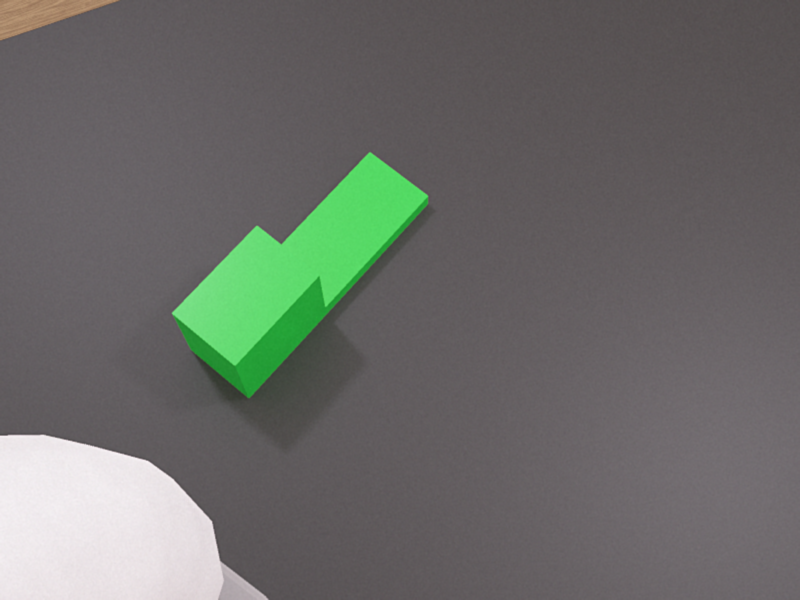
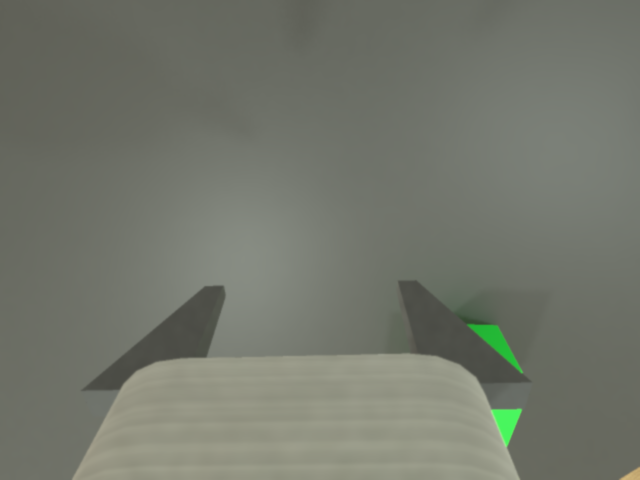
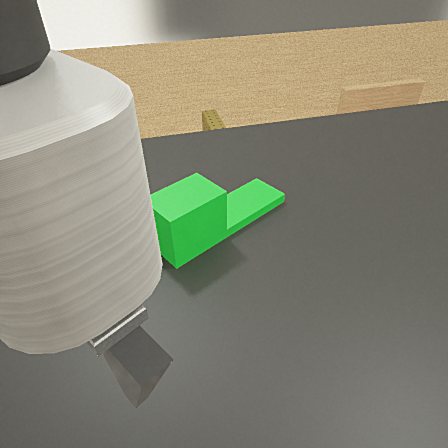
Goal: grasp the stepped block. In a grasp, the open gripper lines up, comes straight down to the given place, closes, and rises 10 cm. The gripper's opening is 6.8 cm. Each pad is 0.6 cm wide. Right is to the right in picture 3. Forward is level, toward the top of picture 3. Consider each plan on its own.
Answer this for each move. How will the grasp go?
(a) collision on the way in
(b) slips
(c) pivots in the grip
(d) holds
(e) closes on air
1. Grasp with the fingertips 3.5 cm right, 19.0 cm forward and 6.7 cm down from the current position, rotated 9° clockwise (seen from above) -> d
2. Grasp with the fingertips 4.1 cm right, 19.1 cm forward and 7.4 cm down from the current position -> d
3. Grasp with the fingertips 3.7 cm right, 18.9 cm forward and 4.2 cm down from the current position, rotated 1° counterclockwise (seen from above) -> e
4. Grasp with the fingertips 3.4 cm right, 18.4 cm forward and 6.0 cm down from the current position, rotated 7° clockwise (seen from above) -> d
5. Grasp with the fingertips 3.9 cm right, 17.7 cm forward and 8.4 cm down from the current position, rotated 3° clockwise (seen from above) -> d
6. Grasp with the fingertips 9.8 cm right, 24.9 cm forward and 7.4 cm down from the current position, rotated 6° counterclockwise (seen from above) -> e
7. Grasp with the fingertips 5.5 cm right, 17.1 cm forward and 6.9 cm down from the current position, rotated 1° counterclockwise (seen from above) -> a
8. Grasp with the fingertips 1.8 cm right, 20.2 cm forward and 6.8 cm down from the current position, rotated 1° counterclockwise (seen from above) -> a
